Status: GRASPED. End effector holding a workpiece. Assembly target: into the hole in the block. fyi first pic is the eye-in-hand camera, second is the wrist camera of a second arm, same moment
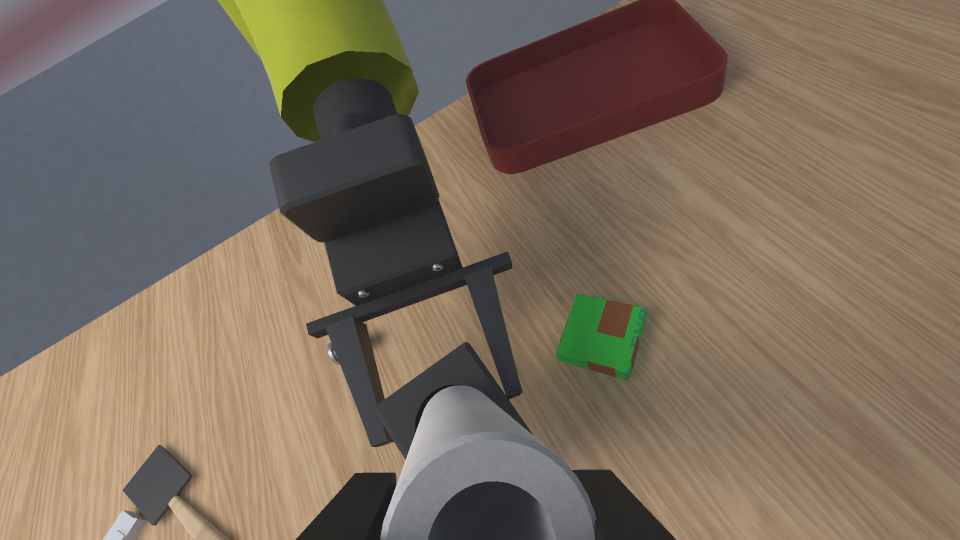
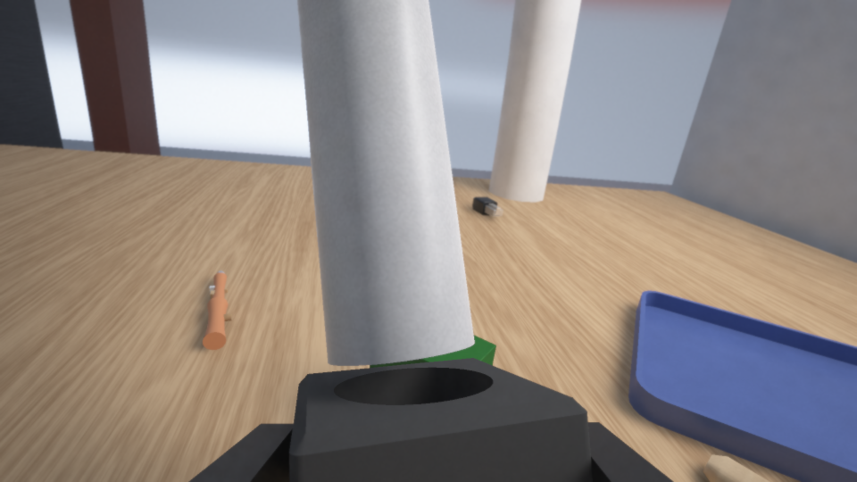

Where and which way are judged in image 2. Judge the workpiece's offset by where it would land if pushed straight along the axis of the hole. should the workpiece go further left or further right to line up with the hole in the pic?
further right
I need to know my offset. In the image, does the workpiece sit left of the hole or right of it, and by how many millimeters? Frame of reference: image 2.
Left of it, 2 mm
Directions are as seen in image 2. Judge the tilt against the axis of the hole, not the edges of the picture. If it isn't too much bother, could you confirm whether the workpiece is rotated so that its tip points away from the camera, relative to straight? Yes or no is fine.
No
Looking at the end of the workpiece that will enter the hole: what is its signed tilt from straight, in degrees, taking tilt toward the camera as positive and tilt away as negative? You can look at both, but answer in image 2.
2°
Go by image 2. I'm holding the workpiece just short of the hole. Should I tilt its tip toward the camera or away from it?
Away from the camera.
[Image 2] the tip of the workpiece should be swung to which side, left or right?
left
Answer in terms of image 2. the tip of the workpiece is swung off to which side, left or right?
right
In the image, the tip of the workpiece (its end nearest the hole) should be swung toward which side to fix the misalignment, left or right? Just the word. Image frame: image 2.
left
